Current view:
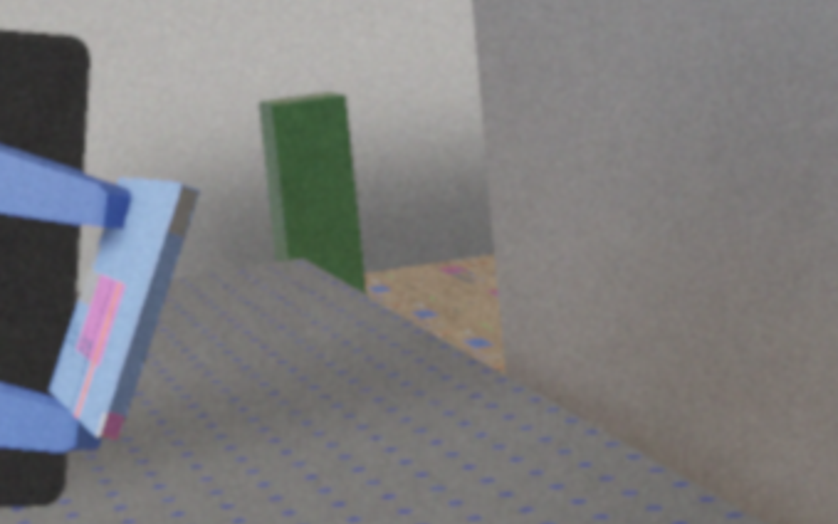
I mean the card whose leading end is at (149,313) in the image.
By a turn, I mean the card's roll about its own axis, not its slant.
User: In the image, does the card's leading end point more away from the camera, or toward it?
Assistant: toward

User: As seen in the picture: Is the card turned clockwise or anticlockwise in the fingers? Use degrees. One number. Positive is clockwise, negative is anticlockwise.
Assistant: 11
